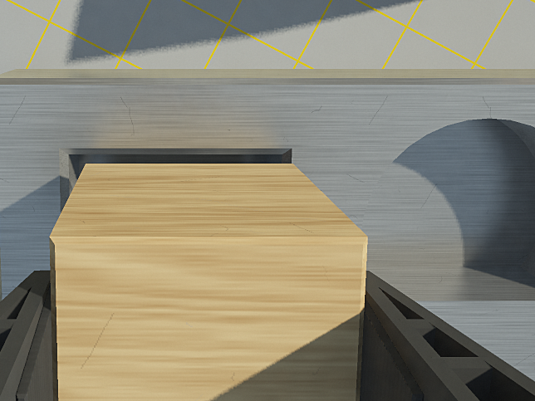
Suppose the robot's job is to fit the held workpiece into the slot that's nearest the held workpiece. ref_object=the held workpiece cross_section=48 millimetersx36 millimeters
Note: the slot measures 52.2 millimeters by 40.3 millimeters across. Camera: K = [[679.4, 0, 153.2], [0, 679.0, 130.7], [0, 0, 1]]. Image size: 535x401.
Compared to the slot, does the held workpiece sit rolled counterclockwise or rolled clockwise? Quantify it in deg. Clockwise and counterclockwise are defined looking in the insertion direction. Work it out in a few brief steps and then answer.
Across its leading end, its midline runs from (91, 237) to (285, 237)
Matched to the slot, that would run from (91, 237) to (285, 237)
So it's rolled about 0°
So: 0°
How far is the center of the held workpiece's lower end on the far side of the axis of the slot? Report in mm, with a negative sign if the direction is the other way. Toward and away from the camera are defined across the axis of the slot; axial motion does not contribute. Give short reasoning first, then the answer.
Leading end at (188, 237), slot at (175, 236)
Gap along the axis ≈ 6.4 mm
Pushed straight in, it lands at (187, 229)
Its miss has a component of 5.4 px to the near side
Scale that way ≈ 3.91 px/mm
Offset = 5.4 / 3.91 = 1.4 mm
So: -1.4
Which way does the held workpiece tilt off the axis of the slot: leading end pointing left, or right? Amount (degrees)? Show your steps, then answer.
Leading end at (188, 237)
50 mm back along its center line: (204, 330)
If it were straight, that would be at (204, 332)
The difference has a component of 0.3 px right
At about 6.1 px/mm, that's 0.3 / 6.1 = 0.0 mm
Its rear end leans asin(0.0 / 50) = 0° that way
So: 0°
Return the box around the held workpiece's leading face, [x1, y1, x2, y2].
[90, 166, 288, 305]
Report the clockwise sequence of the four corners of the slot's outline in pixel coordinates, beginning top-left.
(67, 156), (283, 156), (278, 313), (70, 313)
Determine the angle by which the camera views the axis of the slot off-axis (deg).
18°
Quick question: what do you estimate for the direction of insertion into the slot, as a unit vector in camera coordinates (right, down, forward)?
[0.00, -0.16, 0.99]
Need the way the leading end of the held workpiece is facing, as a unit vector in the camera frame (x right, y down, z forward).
[0.00, -0.15, 0.99]
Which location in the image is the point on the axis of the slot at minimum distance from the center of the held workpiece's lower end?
(175, 244)
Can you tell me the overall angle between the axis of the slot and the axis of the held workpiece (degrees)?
0°
